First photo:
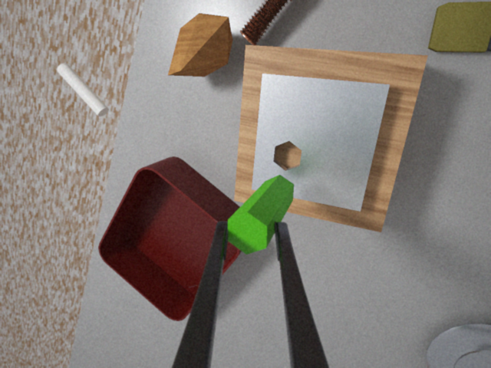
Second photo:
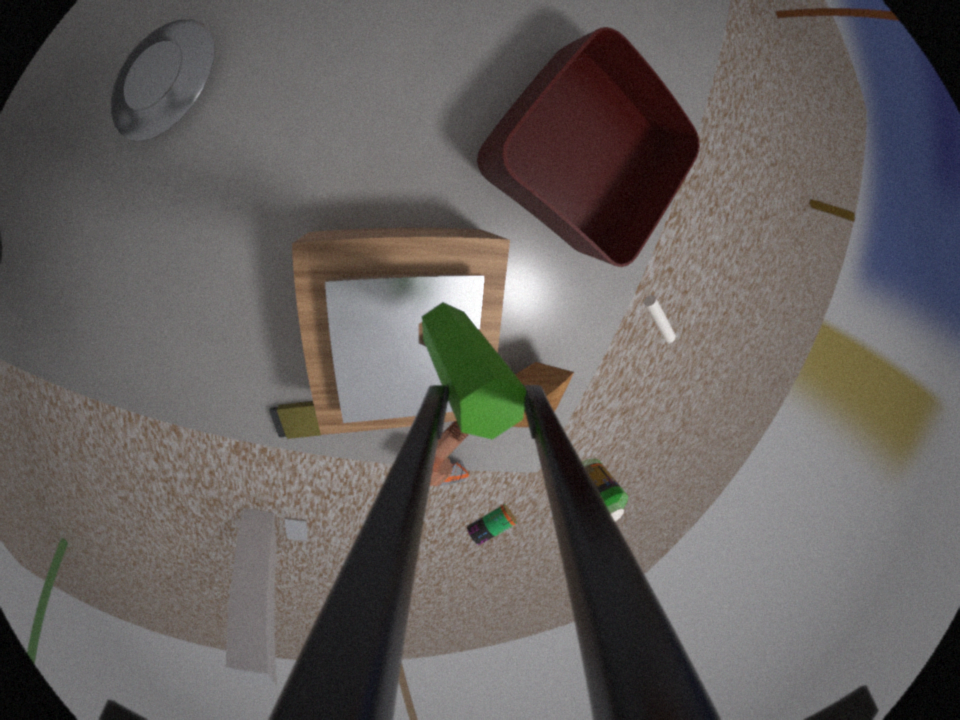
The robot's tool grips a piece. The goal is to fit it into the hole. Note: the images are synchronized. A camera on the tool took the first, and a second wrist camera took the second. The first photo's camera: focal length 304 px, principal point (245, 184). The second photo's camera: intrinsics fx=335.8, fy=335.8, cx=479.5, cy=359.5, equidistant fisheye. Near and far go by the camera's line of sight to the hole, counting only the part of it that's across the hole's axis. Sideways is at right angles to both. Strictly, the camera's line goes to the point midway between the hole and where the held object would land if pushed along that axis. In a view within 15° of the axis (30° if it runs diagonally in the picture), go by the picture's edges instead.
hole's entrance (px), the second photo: (436, 332)
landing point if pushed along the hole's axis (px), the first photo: (288, 178)
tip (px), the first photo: (279, 190)
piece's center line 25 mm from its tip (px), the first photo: (270, 202)
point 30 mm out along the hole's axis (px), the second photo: (447, 355)
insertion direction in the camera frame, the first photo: [0.33, -0.30, 0.90]
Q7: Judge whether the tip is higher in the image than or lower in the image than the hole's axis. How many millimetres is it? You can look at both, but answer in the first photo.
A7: 18.4 mm lower
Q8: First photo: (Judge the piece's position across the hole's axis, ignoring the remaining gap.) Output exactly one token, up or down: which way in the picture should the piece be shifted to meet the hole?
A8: up
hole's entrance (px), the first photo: (287, 156)
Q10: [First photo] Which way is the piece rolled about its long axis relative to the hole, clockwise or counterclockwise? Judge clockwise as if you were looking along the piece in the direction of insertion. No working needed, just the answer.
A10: counterclockwise
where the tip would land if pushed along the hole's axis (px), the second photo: (431, 304)
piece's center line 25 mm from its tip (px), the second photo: (456, 347)
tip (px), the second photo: (443, 325)
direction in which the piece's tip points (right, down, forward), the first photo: [0.33, -0.30, 0.90]
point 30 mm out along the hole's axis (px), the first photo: (278, 165)
